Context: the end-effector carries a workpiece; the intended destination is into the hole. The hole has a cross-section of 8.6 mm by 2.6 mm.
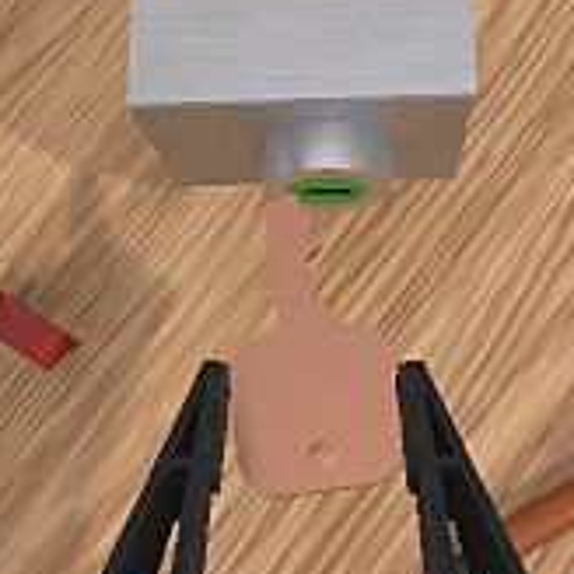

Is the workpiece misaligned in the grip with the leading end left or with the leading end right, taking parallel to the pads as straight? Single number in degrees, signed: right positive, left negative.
-7

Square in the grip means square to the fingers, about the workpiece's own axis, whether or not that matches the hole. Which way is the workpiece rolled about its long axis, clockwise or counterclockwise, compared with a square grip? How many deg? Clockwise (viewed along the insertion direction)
Can't tell exactly from this view: probably between 16° clockwise and 17° counterclockwise. I'd look again from closer, or from another side.

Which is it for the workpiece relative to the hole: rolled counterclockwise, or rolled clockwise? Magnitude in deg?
Can't tell exactly from this view: somewhere between 12° clockwise and 20° counterclockwise. I'd look again from closer, or from another side.

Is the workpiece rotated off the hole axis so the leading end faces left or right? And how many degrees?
Left, 7°

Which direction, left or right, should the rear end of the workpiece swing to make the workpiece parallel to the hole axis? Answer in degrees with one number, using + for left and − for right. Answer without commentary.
7

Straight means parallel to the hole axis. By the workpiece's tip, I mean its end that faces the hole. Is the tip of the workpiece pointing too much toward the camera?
No

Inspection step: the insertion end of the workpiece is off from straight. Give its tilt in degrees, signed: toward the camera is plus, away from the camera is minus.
-6°

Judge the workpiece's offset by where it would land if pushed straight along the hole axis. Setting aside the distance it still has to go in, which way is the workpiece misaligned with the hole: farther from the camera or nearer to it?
Nearer

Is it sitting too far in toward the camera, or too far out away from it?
Too far in toward the camera

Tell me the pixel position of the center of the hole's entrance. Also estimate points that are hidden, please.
(327, 191)

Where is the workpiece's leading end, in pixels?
(288, 198)

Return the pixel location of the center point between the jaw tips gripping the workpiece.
(313, 373)

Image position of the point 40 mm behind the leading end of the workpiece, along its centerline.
(318, 436)

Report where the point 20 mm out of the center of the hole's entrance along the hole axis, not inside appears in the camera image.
(327, 302)

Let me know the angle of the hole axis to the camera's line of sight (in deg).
70°

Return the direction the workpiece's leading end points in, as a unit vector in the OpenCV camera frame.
[-0.12, -0.95, 0.30]

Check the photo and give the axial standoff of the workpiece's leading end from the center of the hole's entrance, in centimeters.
0.45 cm

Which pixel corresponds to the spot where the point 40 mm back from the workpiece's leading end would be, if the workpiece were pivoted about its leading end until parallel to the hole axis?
(287, 441)

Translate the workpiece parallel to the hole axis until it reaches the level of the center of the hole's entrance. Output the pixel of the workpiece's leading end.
(288, 172)
